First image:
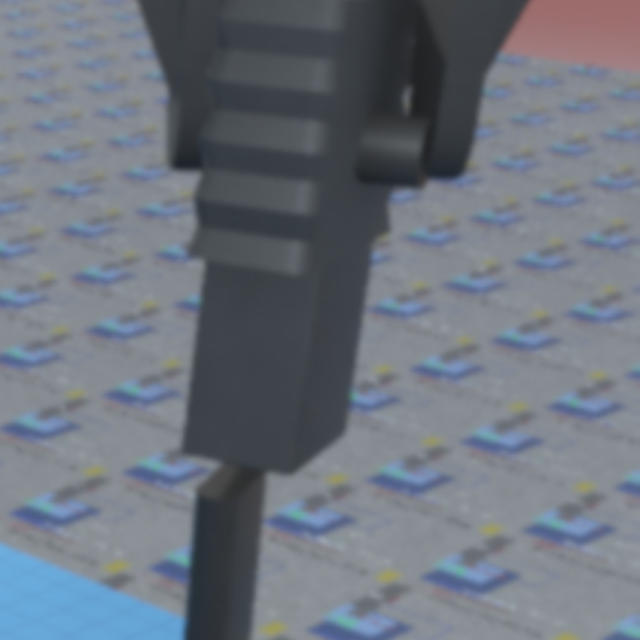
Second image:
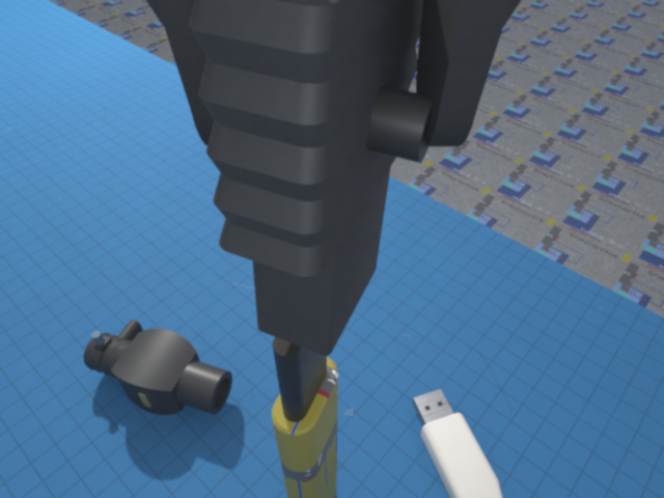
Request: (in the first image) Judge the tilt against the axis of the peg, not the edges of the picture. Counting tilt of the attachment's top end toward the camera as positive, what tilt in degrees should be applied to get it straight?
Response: 5°
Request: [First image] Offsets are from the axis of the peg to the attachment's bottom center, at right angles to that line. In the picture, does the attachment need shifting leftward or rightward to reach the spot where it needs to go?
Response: It needs shifting leftward.
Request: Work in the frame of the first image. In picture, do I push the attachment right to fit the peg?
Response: No
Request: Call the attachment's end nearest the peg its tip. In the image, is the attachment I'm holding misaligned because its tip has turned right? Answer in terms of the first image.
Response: No
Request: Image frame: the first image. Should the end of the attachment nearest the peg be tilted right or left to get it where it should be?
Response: right
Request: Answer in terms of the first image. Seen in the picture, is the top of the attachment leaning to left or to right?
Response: right
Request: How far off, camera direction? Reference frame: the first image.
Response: 3 mm too far from the camera.
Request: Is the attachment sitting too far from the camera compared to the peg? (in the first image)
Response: Yes
